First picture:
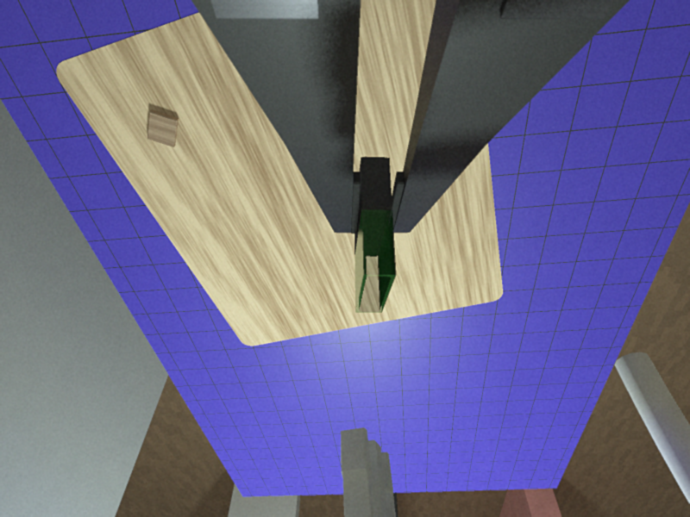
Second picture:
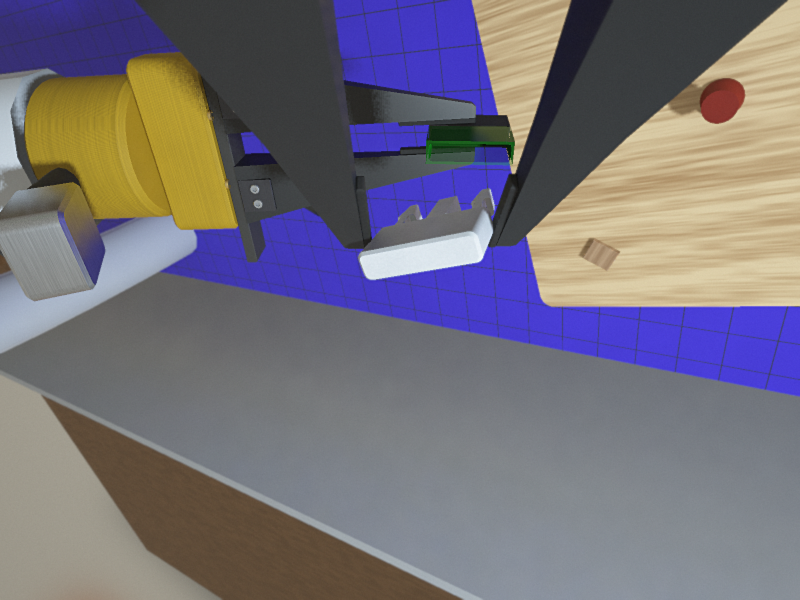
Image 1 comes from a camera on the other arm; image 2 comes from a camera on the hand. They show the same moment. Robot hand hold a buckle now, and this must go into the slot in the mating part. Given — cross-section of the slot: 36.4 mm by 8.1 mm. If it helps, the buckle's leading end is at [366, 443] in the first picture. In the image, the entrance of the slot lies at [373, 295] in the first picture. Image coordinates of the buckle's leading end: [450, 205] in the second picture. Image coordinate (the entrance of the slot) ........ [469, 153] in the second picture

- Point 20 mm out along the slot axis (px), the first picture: [375, 351]
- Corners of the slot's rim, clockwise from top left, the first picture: [366, 276], [392, 276], [379, 312], [358, 311]
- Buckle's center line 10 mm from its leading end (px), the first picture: [369, 480]
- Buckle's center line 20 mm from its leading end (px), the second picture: [437, 226]
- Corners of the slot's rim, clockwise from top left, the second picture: [428, 143], [512, 144], [510, 162], [428, 161]
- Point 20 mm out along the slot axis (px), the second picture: [470, 168]
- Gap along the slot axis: 49 mm
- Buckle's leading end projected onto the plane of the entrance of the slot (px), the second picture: [452, 162]
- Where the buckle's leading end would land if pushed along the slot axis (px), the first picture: [363, 288]

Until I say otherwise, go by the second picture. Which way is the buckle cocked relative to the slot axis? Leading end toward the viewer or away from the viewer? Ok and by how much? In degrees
3° away

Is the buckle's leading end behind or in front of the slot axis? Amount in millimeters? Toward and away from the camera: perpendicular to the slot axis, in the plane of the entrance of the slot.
4 mm behind

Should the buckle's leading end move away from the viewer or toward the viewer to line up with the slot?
Toward

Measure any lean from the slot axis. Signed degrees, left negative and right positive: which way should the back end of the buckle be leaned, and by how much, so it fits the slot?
+12°

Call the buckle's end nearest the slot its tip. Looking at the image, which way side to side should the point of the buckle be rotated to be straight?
Left

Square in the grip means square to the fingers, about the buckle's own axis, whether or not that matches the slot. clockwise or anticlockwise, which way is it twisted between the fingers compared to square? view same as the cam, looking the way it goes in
anticlockwise

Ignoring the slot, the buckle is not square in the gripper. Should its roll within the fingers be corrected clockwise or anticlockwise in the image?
Clockwise

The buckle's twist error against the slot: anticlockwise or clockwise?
The twist error is anticlockwise.

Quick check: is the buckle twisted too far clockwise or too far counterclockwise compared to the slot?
counterclockwise

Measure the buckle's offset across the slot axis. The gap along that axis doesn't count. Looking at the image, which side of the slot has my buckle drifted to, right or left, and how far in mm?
Left, 8 mm

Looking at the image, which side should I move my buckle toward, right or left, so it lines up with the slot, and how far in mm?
Right, 8 mm

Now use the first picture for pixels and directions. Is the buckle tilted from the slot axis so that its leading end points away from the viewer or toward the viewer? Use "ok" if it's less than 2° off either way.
Away

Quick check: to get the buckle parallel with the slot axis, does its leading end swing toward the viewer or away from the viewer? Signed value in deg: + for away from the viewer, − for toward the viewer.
-12
